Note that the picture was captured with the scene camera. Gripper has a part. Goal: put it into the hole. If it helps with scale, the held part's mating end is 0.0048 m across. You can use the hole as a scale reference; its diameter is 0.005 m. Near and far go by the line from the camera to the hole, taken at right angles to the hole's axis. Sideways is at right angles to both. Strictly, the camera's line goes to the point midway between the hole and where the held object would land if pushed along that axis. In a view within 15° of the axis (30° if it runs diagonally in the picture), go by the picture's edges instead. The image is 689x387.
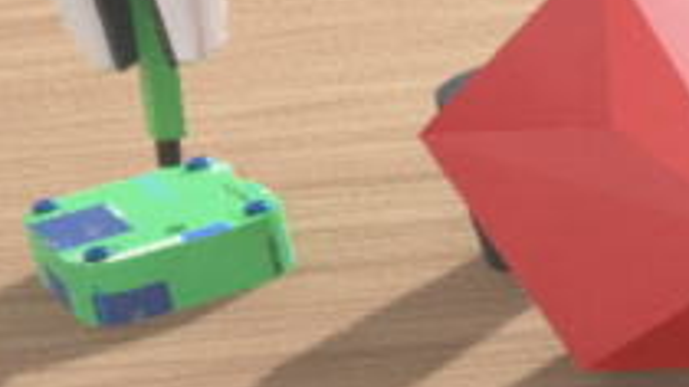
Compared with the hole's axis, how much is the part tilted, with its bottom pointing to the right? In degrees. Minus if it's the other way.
-7.0
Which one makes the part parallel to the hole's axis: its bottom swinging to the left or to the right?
Right
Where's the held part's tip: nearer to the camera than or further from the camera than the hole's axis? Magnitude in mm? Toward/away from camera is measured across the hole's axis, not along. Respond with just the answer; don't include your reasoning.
Further, 7.5 mm
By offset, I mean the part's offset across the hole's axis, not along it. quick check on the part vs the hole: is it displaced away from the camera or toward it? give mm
away from the camera, 7.5 mm
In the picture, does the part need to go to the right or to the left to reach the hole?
It needs to go to the left.
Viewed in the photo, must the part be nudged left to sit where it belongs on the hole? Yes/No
Yes
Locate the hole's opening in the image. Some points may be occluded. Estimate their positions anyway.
(173, 229)
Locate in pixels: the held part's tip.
(170, 165)
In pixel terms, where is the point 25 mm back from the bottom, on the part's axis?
(155, 40)
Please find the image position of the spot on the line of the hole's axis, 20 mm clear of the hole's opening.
(148, 132)
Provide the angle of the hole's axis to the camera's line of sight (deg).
72.6 degrees
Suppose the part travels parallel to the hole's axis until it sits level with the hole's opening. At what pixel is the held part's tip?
(183, 215)
